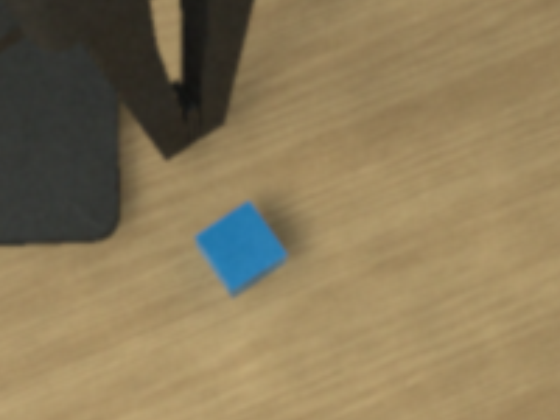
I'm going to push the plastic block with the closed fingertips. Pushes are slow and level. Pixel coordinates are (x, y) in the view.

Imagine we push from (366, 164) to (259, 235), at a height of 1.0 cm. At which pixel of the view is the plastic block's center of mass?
(240, 250)

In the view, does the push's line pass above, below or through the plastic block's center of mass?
Through it

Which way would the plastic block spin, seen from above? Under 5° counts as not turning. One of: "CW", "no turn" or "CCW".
no turn
